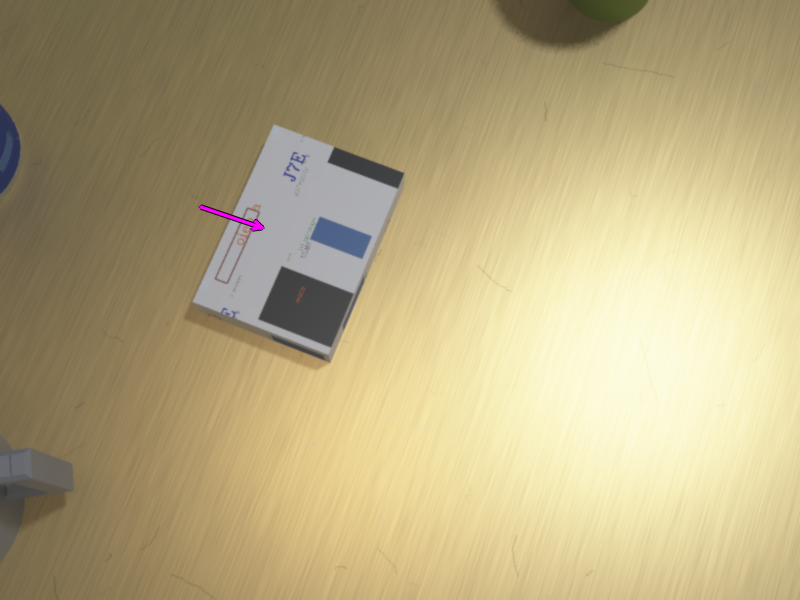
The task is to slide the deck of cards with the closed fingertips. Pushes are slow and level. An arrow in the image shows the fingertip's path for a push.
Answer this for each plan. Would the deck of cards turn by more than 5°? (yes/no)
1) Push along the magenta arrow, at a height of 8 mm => no
